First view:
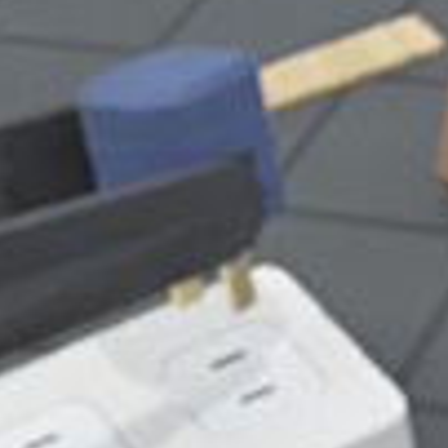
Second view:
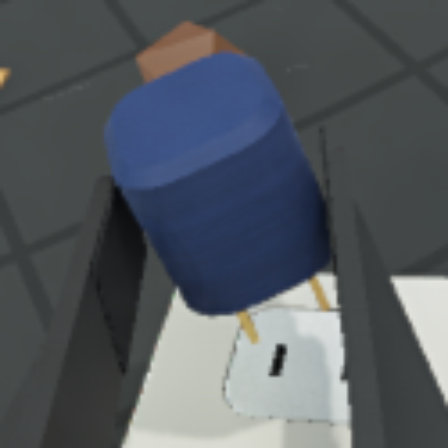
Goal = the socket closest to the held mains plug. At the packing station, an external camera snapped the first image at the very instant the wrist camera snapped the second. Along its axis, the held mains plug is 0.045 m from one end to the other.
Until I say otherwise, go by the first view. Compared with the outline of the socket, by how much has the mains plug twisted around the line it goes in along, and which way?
Anticlockwise, 29°.

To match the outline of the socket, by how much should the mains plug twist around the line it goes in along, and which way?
Clockwise, 29°.

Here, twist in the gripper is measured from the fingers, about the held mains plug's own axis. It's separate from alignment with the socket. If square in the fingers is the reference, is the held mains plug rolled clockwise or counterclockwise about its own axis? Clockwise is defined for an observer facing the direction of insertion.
Counterclockwise

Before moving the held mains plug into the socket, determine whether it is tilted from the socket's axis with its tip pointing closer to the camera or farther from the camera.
Closer

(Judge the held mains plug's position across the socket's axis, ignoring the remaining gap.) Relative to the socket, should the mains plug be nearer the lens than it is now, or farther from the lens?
Nearer

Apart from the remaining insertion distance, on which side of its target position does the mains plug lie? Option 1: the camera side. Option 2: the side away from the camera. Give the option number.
2
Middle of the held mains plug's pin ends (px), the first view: [217, 308]
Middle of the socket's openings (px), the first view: [242, 377]
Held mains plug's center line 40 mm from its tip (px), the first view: [172, 94]
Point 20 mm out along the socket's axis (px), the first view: [220, 289]
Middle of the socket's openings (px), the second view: [313, 362]
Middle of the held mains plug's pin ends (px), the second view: [287, 316]
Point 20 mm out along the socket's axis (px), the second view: [300, 296]
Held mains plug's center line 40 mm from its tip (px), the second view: [195, 131]
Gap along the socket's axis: 14.4 mm
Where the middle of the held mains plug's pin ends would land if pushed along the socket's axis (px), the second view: [297, 363]
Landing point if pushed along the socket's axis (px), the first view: [234, 370]

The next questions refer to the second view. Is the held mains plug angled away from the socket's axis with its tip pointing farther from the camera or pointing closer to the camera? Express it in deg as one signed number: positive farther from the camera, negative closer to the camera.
-11

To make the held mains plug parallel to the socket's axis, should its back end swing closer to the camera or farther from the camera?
Closer
